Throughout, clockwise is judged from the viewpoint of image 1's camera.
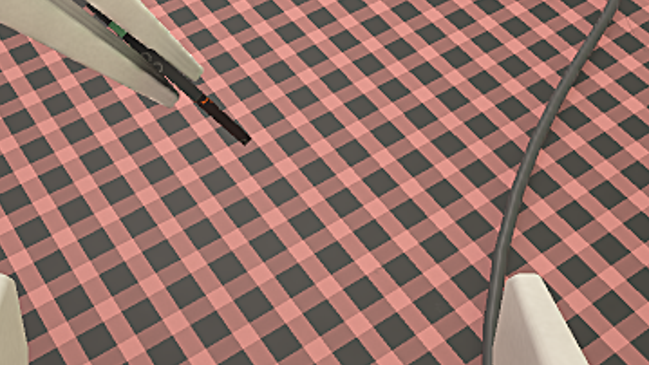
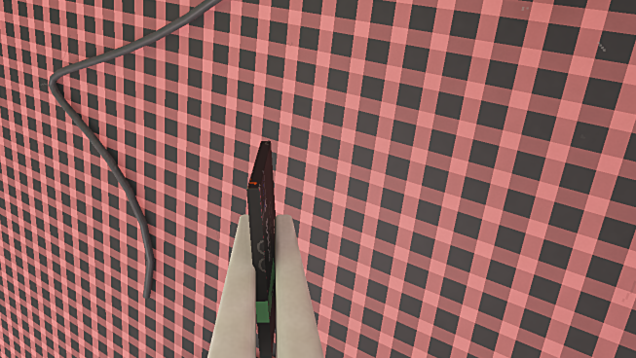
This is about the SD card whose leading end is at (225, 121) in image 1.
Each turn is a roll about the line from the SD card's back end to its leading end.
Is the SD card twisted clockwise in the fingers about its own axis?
Yes

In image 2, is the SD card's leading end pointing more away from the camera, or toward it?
Toward

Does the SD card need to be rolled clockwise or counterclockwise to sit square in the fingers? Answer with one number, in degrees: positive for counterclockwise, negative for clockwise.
5
